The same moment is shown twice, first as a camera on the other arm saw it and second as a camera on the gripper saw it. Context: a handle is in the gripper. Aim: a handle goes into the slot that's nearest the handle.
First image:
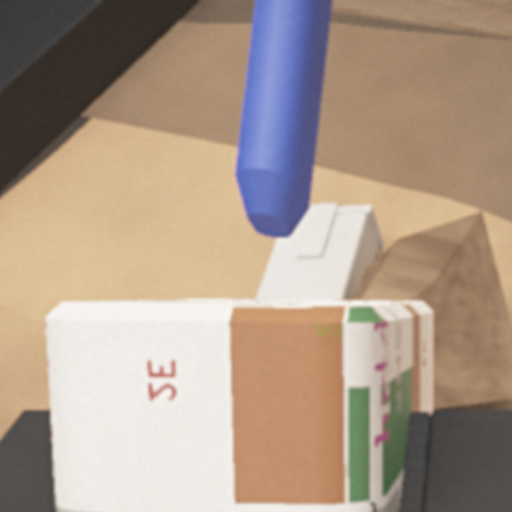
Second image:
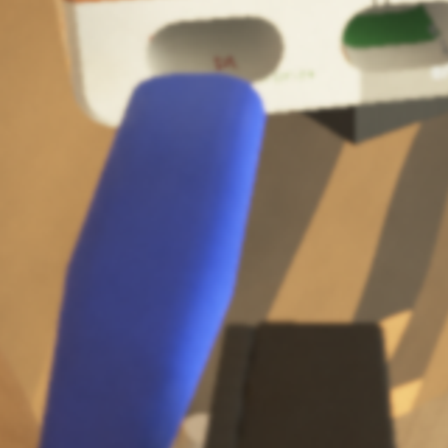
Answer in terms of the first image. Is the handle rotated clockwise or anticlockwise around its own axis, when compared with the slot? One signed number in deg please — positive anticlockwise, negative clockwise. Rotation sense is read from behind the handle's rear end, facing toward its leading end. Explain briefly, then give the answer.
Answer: Across its leading end, its midline runs from [251, 224] to [288, 228]
Matched to the slot, that would run from [251, 225] to [288, 228]
So it's rolled about 1° anticlockwise
So: 1
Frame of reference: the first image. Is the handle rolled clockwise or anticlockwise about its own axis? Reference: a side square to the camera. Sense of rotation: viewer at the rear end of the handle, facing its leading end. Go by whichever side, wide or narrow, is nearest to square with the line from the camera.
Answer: Clockwise
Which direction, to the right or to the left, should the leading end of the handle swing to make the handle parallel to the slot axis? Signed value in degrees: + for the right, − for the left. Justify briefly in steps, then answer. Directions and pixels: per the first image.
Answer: Leading end at [269, 226]
20 mm back along its center line: [289, 57]
If it were straight, that would be at [265, 39]
The difference has a component of 23.9 px to the right
At about 9.14 px/mm, that's 23.9 / 9.14 = 2.6 mm
Its rear end leans asin(2.6 / 20) = 7° that way, so its leading end points to the left
So: 7
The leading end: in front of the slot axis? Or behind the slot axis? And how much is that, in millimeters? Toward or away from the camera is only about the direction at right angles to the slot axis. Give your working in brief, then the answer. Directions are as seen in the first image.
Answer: The first image: leading end at [269, 226], slot at [265, 300]
The second image: leading end at [201, 91], slot at [215, 53]
Let g be the gap along the axis, d the offset away from the first image's camera, and s the offset to the right in the first image
s ≈ 0.6 mm
In the first image it looks 8.2 mm out along the axis: 1.0 g + 0.01 d = 8.2
In the second image it looks -2.8 mm across the axis (right is positive): -1.0 d + 0.05 s = -2.8
Solving: g = 8.2 mm, d = 2.8 mm
So: 2.8 mm behind
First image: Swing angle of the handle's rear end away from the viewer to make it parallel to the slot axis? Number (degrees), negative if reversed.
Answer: -14
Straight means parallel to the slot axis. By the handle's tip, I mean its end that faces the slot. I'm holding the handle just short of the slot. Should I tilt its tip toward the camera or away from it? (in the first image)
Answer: Away from the camera.
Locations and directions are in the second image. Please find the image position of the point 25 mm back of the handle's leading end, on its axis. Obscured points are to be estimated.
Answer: [169, 207]
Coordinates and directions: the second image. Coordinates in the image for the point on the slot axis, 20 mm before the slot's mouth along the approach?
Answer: [249, 146]
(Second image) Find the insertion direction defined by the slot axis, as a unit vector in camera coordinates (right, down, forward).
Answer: [-0.26, -0.63, 0.73]
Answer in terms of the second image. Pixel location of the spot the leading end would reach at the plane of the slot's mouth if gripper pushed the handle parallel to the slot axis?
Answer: [189, 55]
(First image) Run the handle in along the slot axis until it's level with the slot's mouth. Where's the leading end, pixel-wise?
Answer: [271, 300]
